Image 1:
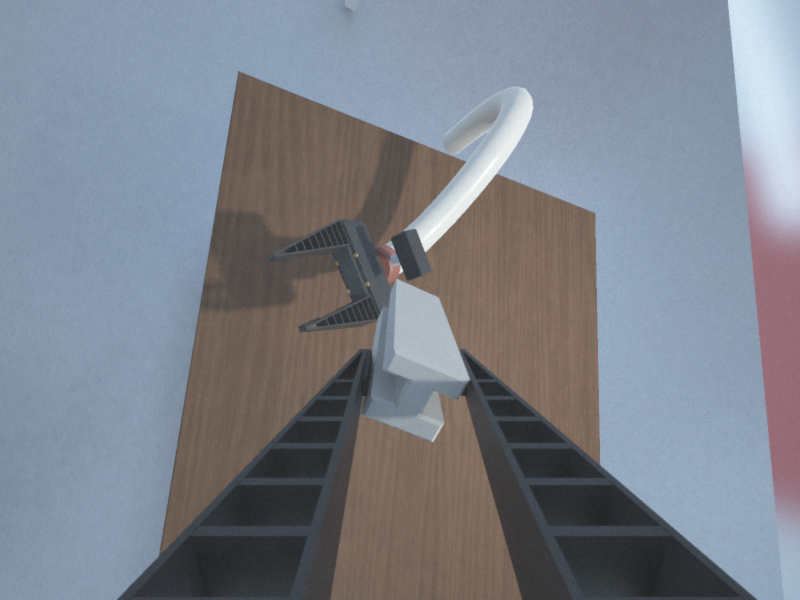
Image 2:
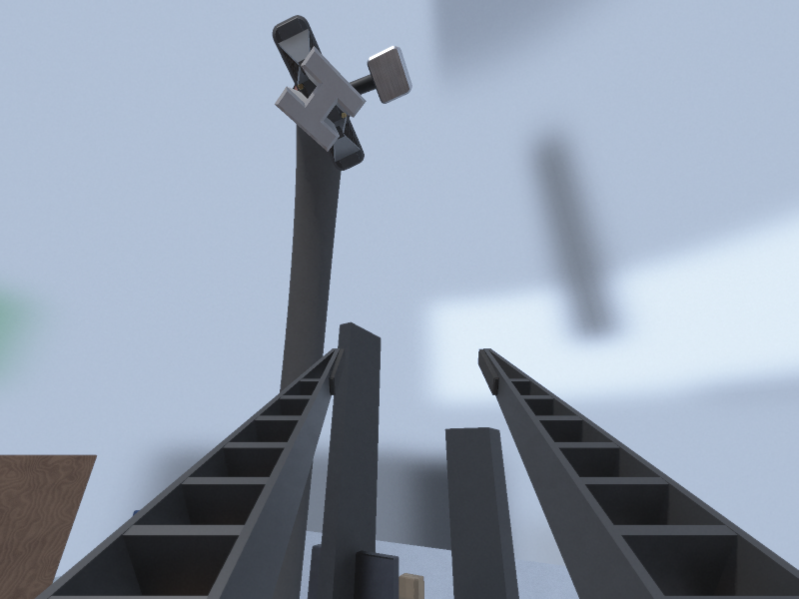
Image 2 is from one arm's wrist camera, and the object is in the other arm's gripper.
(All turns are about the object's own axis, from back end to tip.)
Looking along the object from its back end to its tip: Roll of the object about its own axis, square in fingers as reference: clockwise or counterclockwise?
Clockwise
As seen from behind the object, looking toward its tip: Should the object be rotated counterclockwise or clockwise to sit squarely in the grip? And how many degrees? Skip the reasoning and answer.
Counterclockwise, 25 deg
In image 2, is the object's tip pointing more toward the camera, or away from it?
Toward
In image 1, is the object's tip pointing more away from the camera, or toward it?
Away
